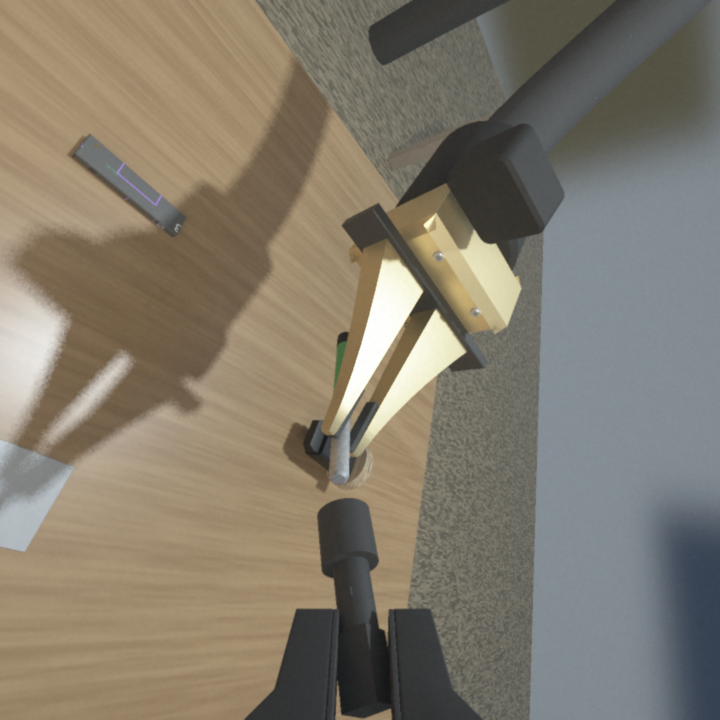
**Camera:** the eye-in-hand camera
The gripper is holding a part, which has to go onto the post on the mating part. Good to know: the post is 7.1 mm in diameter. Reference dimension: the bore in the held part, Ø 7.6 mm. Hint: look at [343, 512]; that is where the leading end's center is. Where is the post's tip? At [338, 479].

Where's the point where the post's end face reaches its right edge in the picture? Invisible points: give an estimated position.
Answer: [345, 479]

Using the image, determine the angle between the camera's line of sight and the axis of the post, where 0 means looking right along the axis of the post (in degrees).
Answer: 49 degrees

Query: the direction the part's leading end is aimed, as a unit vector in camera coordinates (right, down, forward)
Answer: [-0.16, -0.63, 0.76]

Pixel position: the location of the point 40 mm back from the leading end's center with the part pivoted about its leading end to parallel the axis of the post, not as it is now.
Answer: [337, 669]

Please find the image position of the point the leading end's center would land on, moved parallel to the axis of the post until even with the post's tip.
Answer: [345, 458]

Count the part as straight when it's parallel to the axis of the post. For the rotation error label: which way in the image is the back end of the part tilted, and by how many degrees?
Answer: Right, 9°

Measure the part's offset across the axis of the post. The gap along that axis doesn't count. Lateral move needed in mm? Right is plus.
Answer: -2.0 mm

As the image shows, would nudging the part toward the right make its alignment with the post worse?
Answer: Yes

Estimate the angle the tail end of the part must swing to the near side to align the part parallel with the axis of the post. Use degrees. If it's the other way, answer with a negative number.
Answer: 6

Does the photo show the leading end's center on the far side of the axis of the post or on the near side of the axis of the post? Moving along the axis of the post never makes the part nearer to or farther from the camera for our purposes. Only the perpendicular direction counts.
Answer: near side

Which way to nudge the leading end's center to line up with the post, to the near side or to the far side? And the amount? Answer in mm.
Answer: far side, 10.6 mm
